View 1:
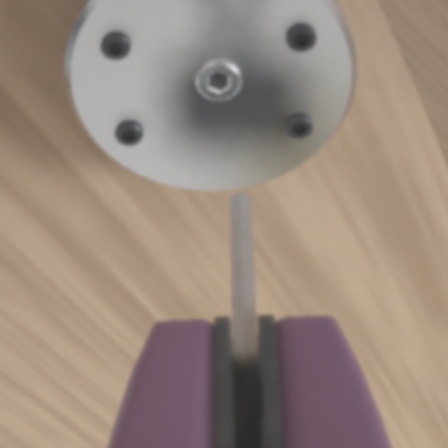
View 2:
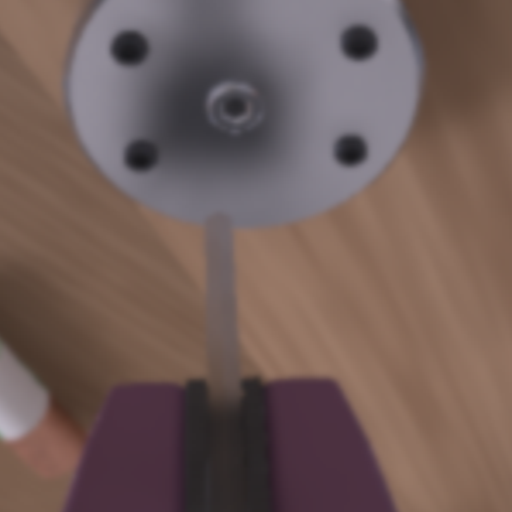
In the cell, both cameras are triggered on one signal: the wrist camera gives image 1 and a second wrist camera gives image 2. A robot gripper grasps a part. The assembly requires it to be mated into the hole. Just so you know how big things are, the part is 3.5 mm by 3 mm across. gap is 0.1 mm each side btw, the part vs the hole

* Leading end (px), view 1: (240, 199)
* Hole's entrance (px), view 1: (218, 82)
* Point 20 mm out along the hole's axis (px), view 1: (218, 151)
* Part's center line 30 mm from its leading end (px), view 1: (246, 377)
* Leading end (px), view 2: (218, 222)
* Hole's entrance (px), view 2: (235, 109)
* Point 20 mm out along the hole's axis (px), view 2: (241, 197)
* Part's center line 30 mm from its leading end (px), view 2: (225, 424)
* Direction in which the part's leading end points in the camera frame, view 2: [-0.01, -0.78, 0.63]
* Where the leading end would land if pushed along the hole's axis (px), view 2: (213, 94)
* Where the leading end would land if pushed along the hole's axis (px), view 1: (236, 95)
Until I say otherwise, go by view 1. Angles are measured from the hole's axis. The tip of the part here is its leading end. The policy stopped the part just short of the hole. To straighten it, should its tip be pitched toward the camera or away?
Its tip should be pitched away from the camera.
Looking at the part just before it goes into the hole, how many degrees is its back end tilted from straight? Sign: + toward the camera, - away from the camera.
-3°
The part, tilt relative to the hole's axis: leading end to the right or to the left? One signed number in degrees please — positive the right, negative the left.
0
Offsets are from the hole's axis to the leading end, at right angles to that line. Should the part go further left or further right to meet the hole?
left
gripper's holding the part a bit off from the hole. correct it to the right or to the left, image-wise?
to the left
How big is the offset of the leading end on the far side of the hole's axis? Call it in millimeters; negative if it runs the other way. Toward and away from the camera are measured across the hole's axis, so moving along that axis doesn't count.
3
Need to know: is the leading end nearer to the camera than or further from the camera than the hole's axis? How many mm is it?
Further, 3 mm
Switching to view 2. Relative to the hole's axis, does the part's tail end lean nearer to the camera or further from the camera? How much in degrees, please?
Nearer, 3 degrees
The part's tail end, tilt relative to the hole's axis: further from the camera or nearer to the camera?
Nearer
